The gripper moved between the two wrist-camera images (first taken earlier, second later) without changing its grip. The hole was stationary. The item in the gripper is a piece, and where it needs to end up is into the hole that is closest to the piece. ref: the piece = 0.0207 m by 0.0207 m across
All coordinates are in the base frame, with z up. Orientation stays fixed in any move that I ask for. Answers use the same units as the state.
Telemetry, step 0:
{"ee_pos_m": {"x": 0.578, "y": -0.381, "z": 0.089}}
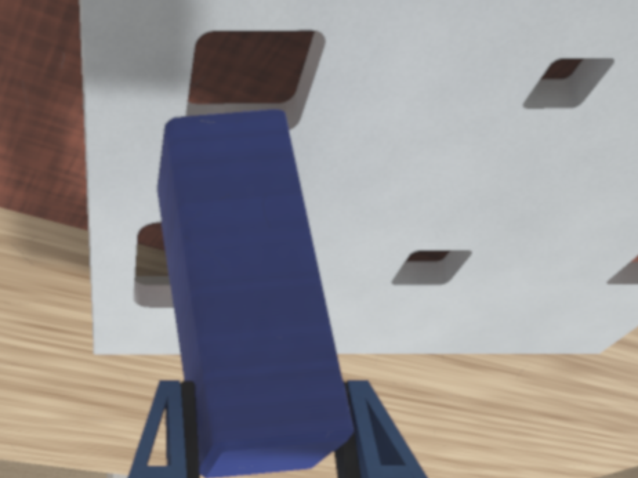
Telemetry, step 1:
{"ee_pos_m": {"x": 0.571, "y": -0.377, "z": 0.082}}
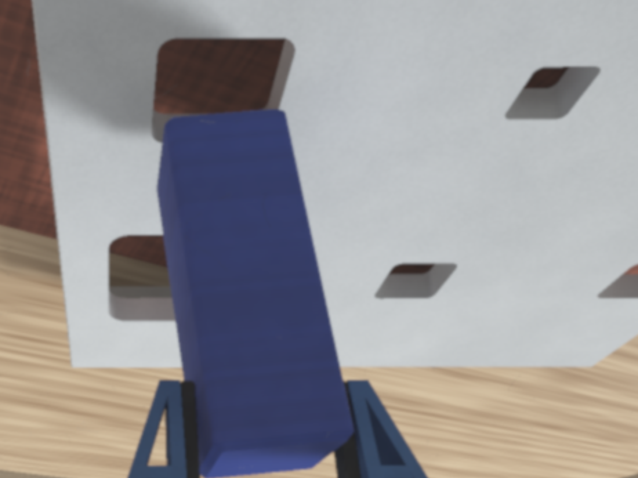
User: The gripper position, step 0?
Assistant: {"x": 0.578, "y": -0.381, "z": 0.089}
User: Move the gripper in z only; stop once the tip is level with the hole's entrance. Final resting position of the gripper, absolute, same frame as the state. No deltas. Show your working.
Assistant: Now at {"x": 0.571, "y": -0.377, "z": 0.082}
Move by {"x": 0.000, "y": 0.000, "z": -0.009}
x: 0.571 + 0.000 = 0.571
y: -0.377 + 0.000 = -0.377
z: 0.082 - 0.009 = 0.073
Answer: {"x": 0.571, "y": -0.377, "z": 0.073}
